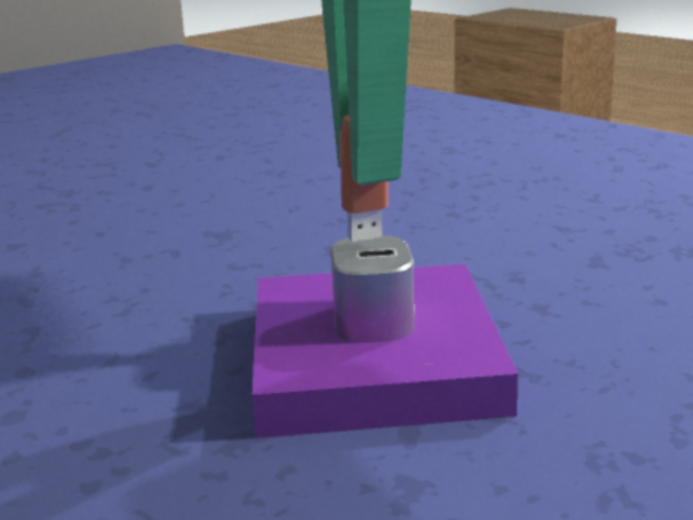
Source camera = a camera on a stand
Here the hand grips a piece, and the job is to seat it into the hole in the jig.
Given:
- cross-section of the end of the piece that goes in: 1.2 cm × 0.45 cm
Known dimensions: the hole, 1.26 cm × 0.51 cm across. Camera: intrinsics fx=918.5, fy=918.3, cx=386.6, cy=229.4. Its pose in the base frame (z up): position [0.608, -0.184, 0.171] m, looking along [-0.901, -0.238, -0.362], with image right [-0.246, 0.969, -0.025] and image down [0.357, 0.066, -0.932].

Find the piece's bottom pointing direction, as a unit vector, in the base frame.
[-0.07, -0.05, -1.00]
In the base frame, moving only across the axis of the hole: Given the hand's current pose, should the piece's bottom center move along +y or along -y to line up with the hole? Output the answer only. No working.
+y
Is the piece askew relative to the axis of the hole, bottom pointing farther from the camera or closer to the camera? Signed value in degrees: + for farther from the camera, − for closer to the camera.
5
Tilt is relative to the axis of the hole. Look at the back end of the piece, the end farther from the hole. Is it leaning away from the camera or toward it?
Toward it
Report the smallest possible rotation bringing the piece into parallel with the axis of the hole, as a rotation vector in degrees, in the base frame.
[3, -4, 0]
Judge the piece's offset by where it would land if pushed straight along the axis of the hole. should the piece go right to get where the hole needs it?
yes
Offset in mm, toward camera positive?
-5.9 mm
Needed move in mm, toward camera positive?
5.9 mm
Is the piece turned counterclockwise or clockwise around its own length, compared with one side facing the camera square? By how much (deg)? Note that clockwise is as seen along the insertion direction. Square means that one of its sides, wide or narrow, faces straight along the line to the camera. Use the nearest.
20 degrees counterclockwise
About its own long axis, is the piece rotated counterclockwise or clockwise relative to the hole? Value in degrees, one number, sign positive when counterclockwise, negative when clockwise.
15
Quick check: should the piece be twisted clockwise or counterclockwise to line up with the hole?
clockwise
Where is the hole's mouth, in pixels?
(376, 253)
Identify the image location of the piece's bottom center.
(364, 237)
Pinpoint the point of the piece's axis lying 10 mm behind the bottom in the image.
(364, 212)
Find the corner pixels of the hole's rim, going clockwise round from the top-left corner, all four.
(358, 251), (393, 249), (394, 254), (359, 257)
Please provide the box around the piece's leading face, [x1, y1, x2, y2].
[347, 231, 382, 242]
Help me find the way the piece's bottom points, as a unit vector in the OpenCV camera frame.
[0.00, 0.90, 0.44]
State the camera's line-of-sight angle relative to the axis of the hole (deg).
67
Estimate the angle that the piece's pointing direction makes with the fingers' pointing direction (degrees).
5
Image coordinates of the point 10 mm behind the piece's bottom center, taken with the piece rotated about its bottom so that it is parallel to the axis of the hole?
(363, 211)
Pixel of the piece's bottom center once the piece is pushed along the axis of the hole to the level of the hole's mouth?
(365, 247)
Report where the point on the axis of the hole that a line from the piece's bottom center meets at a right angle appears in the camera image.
(376, 242)
